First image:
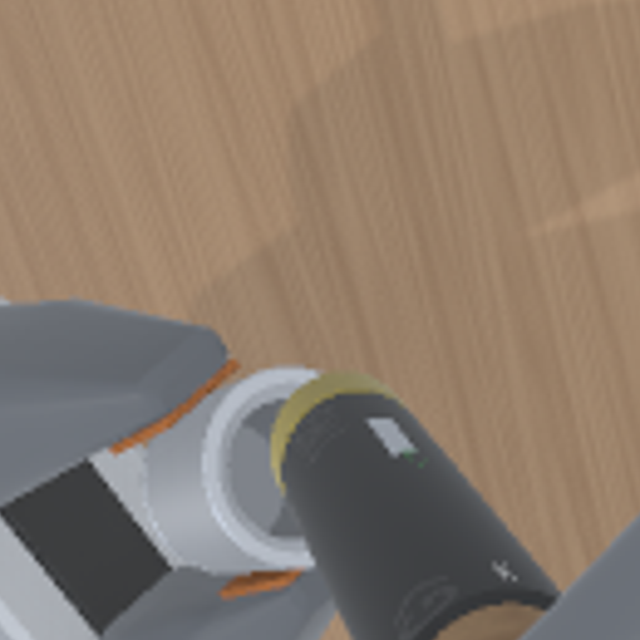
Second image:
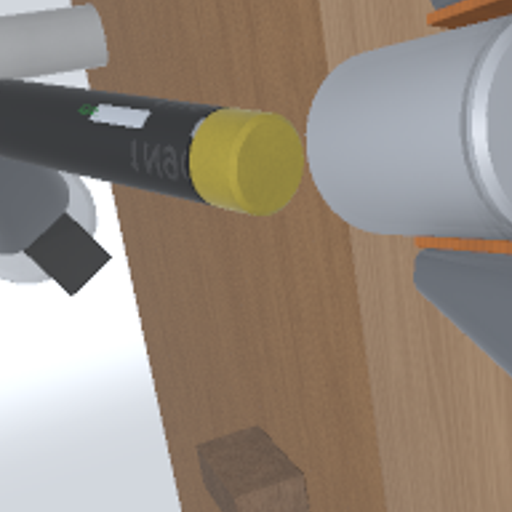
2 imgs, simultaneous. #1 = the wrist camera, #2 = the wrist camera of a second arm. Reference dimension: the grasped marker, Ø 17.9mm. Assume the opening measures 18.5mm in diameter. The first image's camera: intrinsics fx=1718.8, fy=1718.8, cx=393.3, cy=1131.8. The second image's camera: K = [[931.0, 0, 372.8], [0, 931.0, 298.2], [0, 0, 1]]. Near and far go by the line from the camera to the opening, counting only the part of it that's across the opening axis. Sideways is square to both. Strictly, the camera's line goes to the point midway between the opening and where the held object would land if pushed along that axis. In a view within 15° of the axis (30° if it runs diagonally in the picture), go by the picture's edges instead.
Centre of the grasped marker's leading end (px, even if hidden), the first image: (342, 448)
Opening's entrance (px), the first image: (295, 468)
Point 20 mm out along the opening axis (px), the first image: (343, 457)
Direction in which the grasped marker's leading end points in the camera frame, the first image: [-0.17, -0.56, 0.81]
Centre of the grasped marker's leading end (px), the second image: (271, 165)
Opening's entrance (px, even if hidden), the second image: (384, 143)
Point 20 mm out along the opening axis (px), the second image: (318, 149)
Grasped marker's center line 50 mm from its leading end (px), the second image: (100, 135)
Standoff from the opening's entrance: 30.8 mm
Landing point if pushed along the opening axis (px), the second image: (365, 159)
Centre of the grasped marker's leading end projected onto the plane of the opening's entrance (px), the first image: (268, 467)
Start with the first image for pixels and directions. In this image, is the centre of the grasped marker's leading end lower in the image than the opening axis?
No
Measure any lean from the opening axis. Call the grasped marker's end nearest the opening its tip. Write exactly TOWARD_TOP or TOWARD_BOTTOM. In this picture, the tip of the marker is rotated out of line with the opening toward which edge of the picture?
TOWARD_TOP
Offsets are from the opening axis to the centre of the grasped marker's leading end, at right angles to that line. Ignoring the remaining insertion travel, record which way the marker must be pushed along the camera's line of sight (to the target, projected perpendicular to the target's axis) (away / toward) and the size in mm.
Away, 3.8 mm
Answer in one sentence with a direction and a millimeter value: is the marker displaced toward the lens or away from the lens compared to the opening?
It is displaced 3.8 mm toward the lens.
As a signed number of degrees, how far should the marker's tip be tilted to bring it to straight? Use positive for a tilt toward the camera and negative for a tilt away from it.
+14.4°
